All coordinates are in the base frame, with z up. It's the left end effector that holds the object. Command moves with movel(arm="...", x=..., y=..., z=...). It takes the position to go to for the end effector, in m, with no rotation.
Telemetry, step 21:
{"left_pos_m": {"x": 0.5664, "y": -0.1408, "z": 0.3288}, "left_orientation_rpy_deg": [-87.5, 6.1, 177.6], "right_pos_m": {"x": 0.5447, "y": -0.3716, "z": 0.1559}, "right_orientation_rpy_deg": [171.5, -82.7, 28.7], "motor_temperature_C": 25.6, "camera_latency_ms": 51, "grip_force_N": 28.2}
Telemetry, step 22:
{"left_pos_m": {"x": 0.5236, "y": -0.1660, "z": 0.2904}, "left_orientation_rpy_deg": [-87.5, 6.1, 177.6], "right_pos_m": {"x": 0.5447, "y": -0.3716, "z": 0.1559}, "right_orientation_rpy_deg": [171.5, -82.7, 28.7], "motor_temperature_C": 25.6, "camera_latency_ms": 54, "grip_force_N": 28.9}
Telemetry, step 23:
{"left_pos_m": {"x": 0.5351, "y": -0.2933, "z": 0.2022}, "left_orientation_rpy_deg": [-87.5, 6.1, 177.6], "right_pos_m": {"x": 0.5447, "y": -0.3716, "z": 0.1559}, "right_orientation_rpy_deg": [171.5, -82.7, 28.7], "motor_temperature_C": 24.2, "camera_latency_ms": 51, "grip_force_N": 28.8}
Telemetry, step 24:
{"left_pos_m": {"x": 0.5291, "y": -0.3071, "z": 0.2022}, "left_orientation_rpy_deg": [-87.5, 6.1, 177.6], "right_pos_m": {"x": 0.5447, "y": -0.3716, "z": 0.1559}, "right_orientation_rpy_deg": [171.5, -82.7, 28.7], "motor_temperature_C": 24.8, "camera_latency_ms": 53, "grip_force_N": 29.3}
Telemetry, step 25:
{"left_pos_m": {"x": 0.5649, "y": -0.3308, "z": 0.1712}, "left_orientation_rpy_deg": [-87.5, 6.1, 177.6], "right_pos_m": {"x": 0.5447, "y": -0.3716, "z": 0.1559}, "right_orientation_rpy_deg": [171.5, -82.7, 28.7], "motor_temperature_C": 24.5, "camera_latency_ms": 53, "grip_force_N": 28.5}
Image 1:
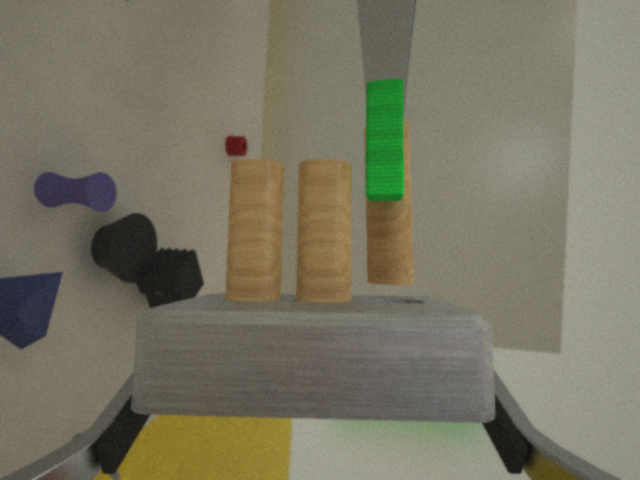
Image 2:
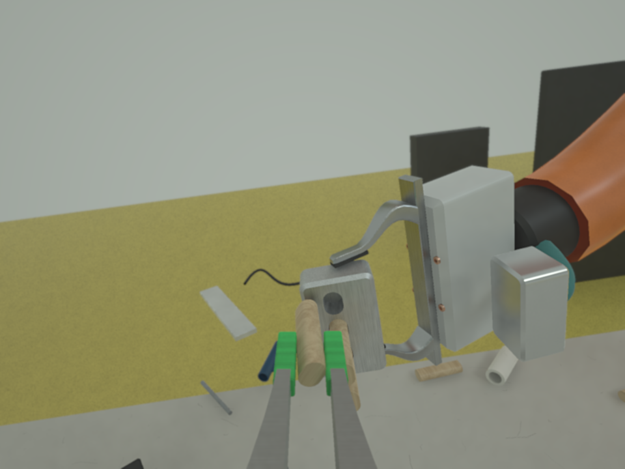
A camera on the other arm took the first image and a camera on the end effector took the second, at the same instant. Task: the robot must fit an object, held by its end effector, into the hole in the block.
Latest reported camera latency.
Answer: 53 ms
